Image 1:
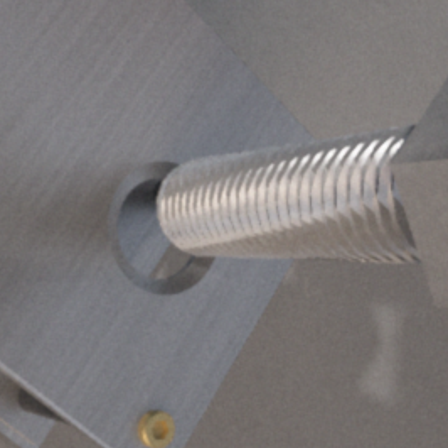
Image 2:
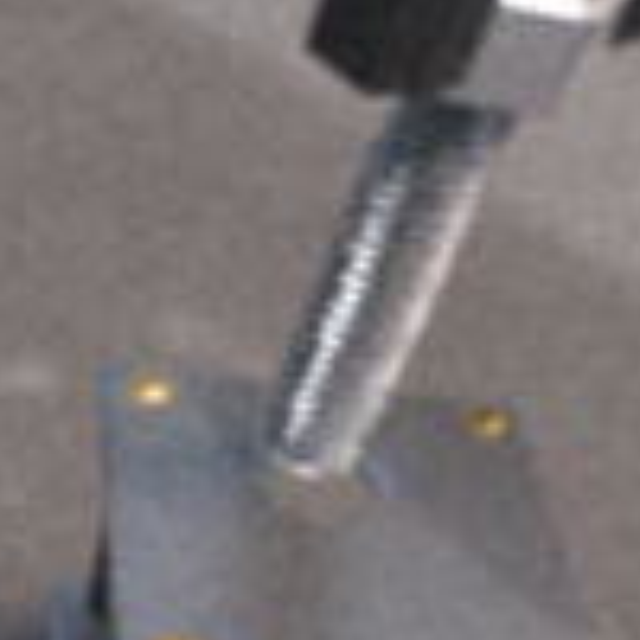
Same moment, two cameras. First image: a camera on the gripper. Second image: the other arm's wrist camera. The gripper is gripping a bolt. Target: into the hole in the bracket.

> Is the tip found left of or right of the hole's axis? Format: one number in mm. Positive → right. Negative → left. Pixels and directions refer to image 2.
-3.2

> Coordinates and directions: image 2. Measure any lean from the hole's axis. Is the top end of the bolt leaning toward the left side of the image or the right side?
Right side

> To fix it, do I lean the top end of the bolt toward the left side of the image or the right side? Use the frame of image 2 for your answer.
Left side

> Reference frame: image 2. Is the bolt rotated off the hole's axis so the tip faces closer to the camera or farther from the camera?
farther

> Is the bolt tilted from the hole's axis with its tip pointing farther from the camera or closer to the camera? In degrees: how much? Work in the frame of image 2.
3° farther
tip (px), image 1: (198, 207)
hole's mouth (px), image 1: (165, 228)
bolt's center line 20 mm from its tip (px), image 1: (286, 202)
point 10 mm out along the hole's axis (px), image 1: (212, 224)
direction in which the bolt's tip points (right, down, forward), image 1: [-0.38, 0.00, 0.92]
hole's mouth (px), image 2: (324, 476)
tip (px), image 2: (303, 443)
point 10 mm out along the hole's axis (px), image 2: (343, 406)
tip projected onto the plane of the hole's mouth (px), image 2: (296, 471)
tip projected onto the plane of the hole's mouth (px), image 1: (180, 209)
